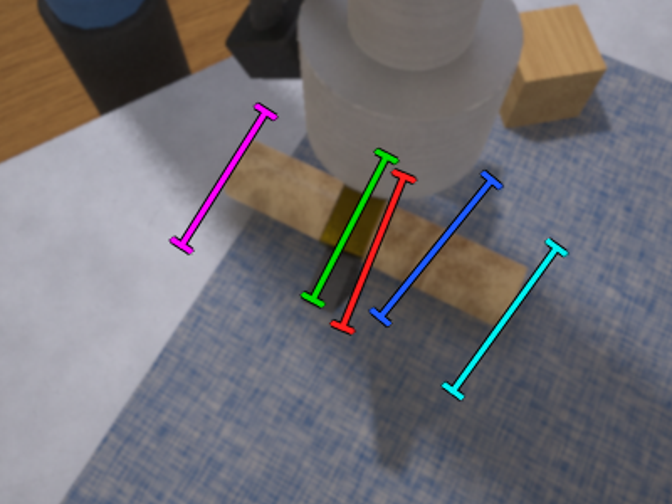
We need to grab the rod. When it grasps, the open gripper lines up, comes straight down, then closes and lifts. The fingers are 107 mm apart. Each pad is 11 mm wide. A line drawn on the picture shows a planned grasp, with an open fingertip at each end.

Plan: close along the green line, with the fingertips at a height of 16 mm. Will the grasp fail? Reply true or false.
false
